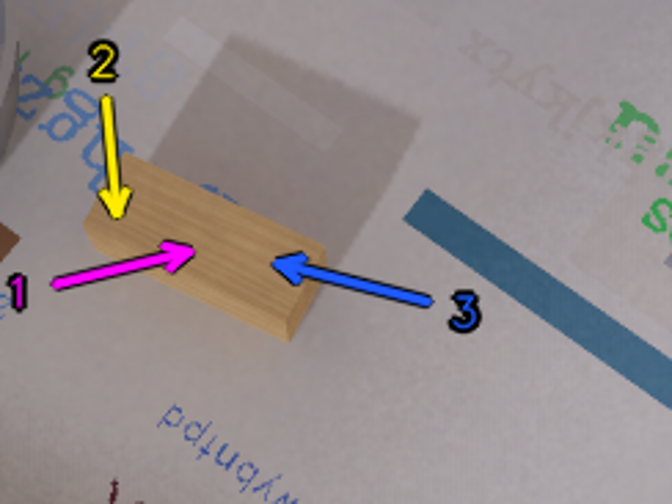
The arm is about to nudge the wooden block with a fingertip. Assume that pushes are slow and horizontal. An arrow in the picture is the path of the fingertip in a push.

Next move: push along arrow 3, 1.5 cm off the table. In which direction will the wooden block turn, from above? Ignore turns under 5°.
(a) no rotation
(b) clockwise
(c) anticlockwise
a
